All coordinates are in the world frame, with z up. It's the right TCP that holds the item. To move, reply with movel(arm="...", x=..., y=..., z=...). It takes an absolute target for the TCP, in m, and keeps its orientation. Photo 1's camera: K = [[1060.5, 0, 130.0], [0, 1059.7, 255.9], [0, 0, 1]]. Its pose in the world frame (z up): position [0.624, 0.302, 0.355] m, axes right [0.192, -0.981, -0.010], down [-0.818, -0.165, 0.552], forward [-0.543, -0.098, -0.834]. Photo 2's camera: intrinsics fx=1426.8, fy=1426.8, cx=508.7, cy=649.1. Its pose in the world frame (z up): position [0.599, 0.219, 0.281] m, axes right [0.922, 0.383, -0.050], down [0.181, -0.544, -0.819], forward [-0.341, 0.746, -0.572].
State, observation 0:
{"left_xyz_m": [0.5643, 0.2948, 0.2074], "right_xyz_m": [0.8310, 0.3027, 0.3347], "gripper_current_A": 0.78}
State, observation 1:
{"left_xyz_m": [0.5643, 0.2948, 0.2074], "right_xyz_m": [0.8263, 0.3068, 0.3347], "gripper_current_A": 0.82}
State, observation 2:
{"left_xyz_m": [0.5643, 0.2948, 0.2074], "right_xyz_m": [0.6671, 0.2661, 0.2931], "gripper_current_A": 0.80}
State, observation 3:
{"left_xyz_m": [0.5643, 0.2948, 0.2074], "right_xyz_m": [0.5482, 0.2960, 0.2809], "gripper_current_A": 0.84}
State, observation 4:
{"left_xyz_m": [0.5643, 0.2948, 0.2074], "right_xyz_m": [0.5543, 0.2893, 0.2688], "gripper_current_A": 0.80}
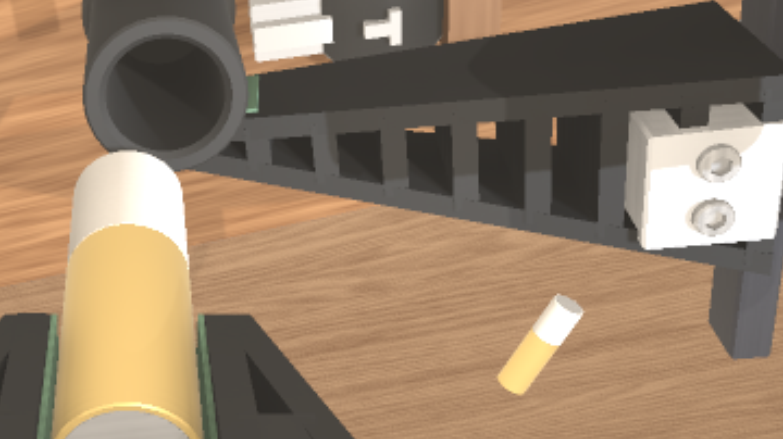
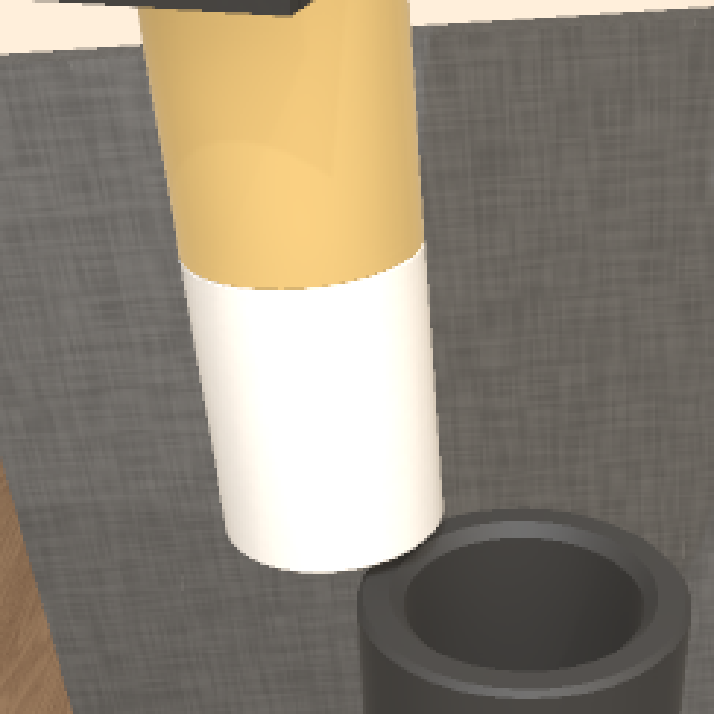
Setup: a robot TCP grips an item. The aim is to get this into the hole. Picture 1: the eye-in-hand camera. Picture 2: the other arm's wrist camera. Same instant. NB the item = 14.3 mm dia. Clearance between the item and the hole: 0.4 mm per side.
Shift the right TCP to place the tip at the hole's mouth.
movel(arm="right", x=0.5685, y=0.2873, z=0.2672)

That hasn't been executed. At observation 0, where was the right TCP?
[0.8310, 0.3027, 0.3347]

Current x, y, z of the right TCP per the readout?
[0.5543, 0.2893, 0.2688]
